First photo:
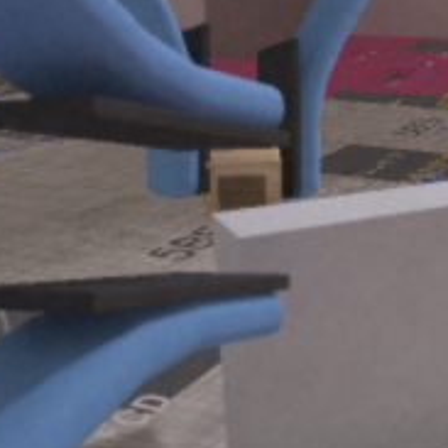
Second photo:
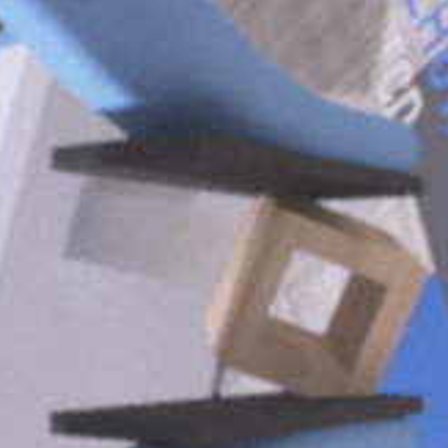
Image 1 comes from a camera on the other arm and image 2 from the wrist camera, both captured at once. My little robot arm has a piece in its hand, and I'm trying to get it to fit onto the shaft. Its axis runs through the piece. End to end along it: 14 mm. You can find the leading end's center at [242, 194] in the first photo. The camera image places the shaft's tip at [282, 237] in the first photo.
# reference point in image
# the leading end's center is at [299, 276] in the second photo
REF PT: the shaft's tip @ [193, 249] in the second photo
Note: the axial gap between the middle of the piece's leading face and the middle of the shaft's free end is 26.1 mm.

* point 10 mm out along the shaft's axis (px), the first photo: [264, 223]

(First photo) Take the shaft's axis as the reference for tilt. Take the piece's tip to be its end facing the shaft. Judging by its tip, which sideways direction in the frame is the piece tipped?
Left
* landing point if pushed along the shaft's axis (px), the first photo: [286, 227]
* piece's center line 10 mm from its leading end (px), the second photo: [315, 303]
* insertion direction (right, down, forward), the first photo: [0.51, 0.27, -0.81]

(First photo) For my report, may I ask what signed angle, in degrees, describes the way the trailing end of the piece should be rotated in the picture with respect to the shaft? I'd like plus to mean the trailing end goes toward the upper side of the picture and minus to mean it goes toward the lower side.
-22°

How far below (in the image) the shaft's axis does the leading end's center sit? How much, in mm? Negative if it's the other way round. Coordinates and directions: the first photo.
-1.9

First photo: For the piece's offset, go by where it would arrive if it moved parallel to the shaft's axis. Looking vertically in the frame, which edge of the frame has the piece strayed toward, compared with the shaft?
The top edge

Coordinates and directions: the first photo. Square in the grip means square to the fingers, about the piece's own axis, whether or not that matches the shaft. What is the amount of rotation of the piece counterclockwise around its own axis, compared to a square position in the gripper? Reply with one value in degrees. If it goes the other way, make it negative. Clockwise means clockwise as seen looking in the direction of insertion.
-20
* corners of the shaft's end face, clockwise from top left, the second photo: [171, 201], [234, 221], [214, 296], [151, 279]
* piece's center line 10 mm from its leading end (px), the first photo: [239, 166]
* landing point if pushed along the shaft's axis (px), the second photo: [179, 252]

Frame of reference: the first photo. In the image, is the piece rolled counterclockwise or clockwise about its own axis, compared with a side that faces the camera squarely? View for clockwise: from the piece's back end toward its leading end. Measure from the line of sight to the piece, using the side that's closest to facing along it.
counterclockwise
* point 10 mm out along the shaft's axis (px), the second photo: [235, 257]
